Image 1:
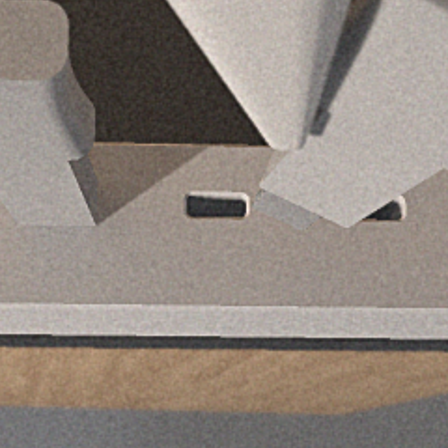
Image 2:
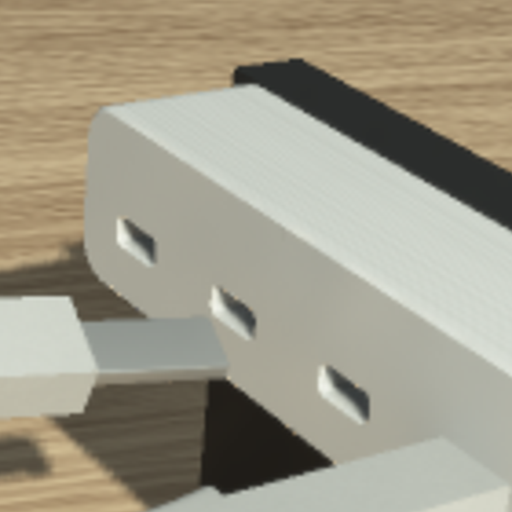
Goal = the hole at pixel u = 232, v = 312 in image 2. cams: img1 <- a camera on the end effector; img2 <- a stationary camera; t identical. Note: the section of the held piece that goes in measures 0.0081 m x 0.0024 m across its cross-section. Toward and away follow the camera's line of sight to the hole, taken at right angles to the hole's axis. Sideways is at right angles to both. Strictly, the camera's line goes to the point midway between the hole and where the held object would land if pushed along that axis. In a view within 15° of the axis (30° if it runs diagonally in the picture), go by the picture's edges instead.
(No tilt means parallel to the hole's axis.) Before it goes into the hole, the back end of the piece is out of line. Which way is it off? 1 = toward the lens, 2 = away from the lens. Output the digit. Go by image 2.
2

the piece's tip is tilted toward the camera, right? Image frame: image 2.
yes

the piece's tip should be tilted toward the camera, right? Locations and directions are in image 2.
no

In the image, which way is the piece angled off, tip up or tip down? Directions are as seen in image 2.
Tip down

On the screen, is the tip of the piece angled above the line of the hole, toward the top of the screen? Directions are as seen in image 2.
No

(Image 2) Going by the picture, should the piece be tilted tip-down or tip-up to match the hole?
tip-up

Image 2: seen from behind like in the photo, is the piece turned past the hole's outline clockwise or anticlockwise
clockwise

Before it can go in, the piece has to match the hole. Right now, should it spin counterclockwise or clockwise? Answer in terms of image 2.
counterclockwise

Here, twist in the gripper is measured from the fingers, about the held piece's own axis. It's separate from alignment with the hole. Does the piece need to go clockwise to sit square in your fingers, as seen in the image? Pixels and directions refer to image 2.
No

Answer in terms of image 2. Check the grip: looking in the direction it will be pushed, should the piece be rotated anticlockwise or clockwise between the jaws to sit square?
It should be rotated anticlockwise between the jaws.

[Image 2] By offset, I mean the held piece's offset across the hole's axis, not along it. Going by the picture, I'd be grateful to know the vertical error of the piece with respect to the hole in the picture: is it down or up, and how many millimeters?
Down, 4 mm

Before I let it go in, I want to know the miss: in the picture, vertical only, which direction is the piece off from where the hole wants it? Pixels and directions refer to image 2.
Down

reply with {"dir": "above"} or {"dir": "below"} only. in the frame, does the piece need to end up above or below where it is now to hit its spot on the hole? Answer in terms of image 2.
{"dir": "above"}

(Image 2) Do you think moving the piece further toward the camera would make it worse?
Yes

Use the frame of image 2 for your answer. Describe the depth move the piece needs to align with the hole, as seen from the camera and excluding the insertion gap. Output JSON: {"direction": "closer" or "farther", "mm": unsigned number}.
{"direction": "farther", "mm": 16}

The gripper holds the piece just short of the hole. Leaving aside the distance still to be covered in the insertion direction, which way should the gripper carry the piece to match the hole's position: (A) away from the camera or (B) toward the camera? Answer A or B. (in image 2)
A
